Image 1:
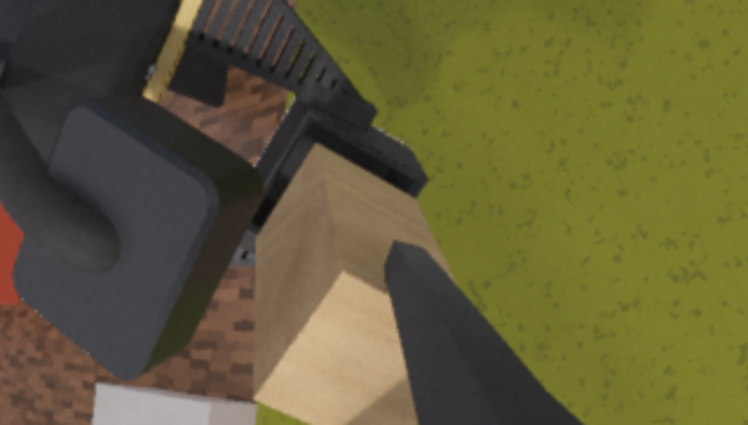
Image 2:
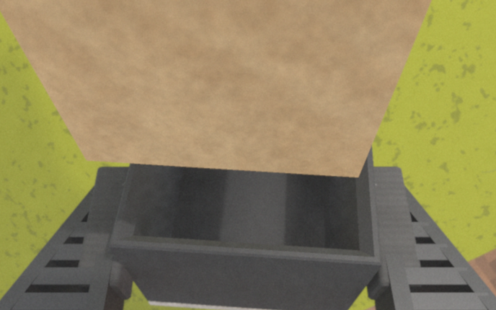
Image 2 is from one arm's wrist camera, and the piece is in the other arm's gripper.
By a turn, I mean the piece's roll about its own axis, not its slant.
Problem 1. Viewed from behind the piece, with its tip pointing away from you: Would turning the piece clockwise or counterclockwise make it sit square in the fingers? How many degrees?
13.7° counterclockwise
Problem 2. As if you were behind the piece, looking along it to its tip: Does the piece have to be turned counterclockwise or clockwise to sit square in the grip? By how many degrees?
13.7° counterclockwise
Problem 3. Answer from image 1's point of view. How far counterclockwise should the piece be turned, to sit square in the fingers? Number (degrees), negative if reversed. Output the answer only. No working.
13.7
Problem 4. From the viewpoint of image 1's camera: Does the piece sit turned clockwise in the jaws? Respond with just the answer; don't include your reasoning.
yes
